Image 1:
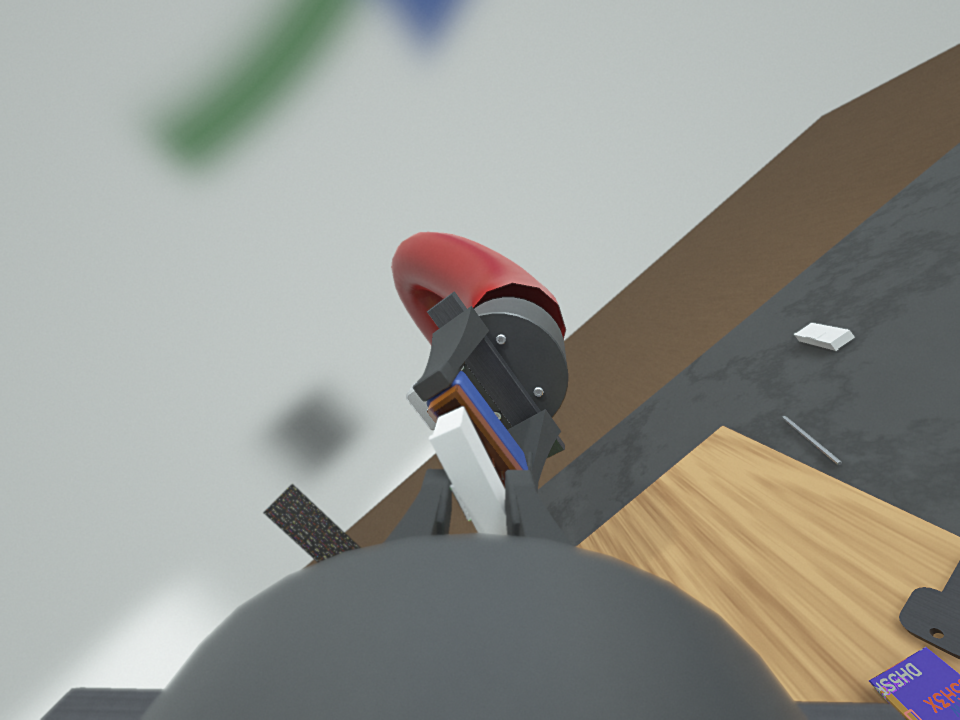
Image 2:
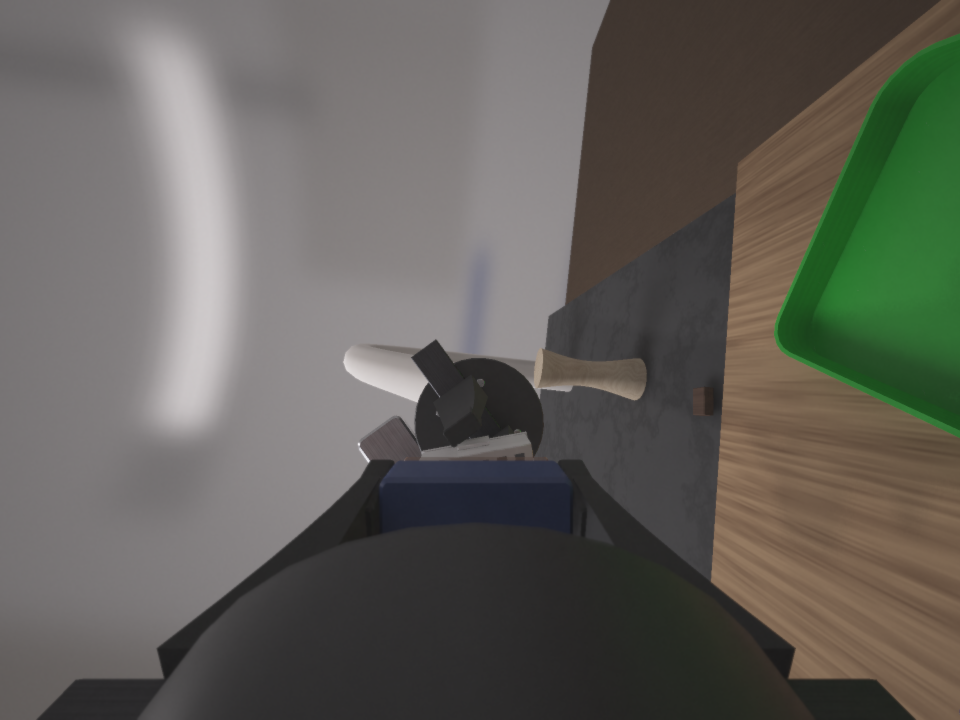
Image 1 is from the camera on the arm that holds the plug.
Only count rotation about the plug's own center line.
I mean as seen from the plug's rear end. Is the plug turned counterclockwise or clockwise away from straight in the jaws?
counterclockwise

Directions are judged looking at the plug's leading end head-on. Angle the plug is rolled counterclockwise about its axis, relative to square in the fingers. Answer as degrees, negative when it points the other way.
-26
